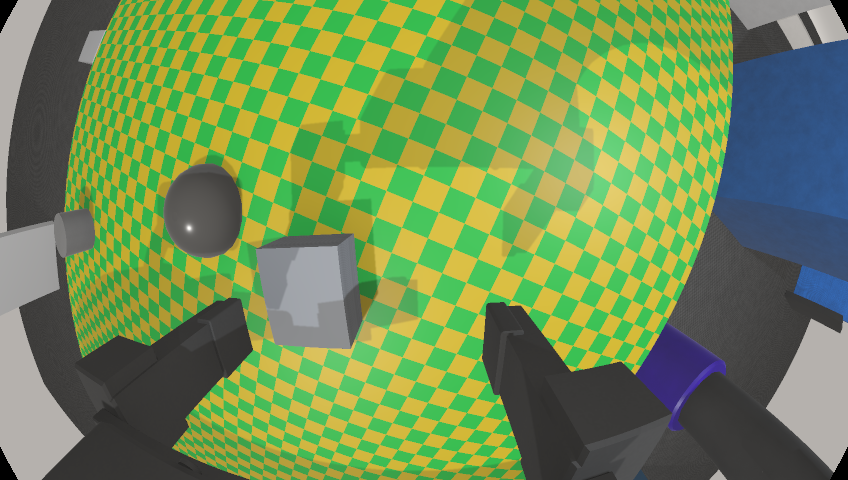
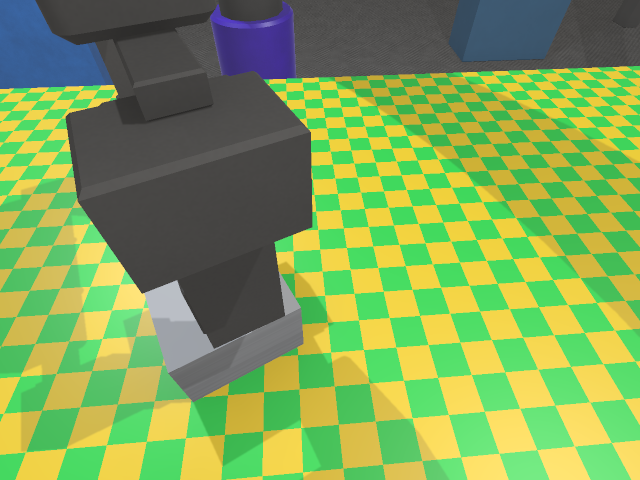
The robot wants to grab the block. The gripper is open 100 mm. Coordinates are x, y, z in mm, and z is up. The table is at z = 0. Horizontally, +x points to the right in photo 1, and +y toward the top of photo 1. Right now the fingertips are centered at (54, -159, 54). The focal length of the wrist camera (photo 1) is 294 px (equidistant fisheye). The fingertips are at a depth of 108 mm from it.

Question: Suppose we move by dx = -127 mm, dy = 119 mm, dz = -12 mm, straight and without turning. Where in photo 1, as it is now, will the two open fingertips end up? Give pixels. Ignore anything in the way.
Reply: (107, 113) and (207, 67)

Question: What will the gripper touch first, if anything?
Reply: Nothing

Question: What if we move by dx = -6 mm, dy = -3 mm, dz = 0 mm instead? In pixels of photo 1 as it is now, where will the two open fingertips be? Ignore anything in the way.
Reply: (238, 329) and (468, 339)

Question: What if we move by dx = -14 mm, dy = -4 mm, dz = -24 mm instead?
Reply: (249, 310) and (442, 316)
